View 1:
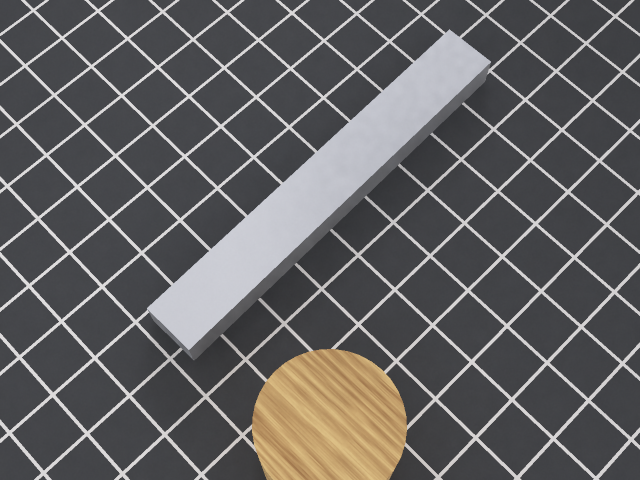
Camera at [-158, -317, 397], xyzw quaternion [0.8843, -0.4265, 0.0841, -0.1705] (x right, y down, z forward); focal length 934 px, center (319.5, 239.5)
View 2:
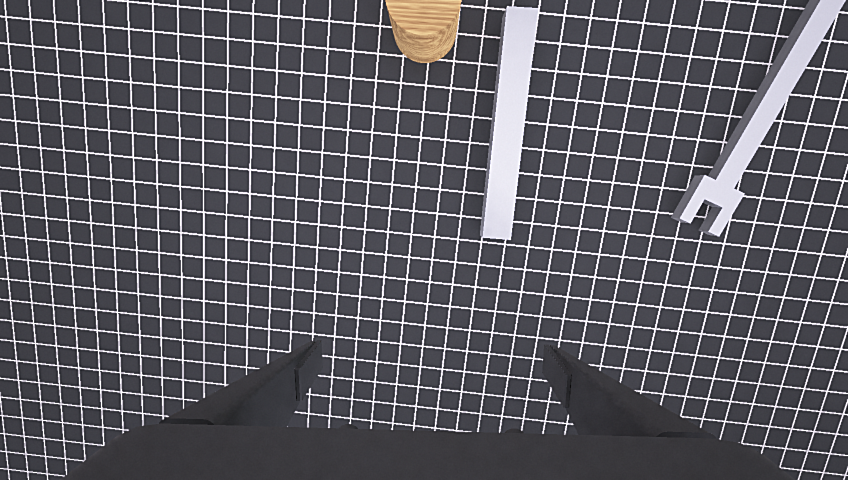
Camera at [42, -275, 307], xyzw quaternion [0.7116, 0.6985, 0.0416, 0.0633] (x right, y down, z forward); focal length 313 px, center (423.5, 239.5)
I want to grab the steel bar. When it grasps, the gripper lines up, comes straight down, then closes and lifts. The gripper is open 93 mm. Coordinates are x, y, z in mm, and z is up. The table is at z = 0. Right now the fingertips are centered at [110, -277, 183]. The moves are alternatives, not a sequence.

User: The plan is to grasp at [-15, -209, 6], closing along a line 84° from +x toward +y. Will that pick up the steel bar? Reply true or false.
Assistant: true

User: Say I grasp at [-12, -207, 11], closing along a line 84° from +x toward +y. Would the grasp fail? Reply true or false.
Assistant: false

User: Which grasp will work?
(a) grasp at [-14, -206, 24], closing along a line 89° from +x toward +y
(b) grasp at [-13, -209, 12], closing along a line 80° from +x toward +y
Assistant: (b)

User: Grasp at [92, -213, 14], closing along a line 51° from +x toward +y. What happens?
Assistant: A finger catches its edge, and pushes it aside.

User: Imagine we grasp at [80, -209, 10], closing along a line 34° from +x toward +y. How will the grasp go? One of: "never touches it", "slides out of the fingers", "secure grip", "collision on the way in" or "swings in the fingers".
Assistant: slides out of the fingers

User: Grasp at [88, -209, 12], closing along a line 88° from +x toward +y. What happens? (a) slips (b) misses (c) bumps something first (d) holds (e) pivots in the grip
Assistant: e

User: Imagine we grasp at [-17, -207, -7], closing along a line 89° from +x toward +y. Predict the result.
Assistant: A finger hits the table on the way in.
